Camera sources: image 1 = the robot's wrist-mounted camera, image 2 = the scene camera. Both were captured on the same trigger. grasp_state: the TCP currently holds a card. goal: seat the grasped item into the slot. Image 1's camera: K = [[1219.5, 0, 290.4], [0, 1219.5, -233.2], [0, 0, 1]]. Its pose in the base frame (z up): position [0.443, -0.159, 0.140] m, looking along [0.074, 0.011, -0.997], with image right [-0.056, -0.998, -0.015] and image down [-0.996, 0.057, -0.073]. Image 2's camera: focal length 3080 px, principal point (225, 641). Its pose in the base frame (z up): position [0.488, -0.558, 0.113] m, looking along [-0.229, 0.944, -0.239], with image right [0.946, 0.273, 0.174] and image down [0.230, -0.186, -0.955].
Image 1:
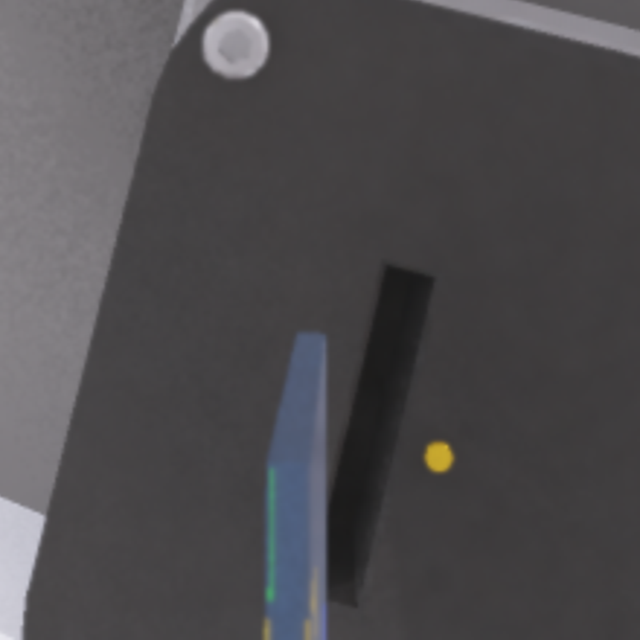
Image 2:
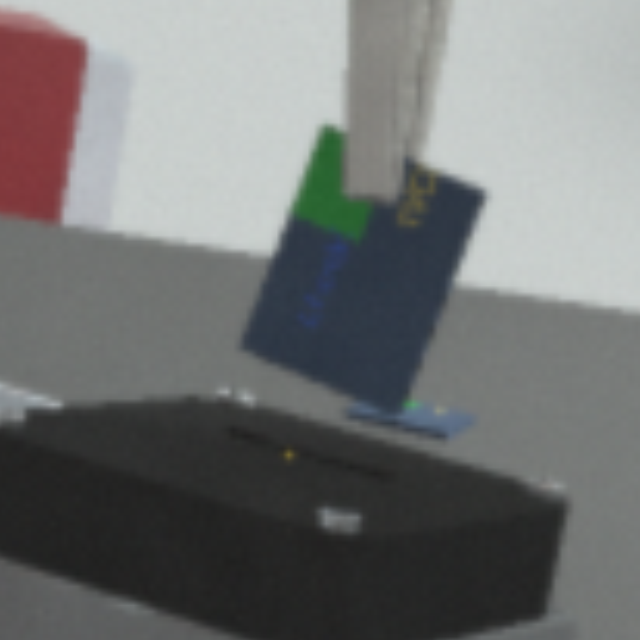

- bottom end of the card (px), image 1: (311, 516)
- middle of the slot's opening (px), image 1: (372, 437)
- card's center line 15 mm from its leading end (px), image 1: (302, 602)
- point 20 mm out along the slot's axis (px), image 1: (388, 590)
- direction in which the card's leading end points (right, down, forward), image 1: [0.05, 0.25, 0.97]
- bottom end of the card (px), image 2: (318, 383)
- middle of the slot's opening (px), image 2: (306, 452)
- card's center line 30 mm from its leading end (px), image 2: (400, 171)
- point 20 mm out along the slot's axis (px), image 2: (334, 304)
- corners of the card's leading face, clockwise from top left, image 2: (237, 348), (242, 348), (400, 417), (396, 419)
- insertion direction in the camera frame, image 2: [-0.17, 0.96, 0.24]
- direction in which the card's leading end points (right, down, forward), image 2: [-0.35, 0.90, 0.25]
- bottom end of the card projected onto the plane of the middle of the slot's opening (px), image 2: (307, 446)
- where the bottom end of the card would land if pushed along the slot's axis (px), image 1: (311, 456)
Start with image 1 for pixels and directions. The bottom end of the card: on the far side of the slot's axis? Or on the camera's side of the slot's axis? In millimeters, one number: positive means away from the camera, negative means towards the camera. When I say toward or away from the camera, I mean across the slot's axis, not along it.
+1
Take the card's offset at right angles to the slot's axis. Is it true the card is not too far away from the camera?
No
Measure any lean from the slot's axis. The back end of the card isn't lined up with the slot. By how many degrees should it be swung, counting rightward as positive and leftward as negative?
+1.5°
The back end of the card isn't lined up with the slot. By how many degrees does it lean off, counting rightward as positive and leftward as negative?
-1.5°
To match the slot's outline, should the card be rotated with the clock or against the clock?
with
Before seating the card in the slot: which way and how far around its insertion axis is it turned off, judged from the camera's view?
counterclockwise 14.0°
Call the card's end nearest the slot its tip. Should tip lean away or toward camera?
toward
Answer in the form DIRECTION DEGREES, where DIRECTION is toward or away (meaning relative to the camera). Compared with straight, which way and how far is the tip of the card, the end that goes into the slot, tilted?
away 10.4
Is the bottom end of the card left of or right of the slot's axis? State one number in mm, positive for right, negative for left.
-5
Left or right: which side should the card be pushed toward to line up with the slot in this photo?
right
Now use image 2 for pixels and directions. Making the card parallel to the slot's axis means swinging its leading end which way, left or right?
right
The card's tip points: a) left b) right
a
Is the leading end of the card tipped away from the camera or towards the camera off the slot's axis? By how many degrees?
away, 0.8 degrees
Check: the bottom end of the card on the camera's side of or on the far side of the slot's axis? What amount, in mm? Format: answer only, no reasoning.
far side, 5 mm
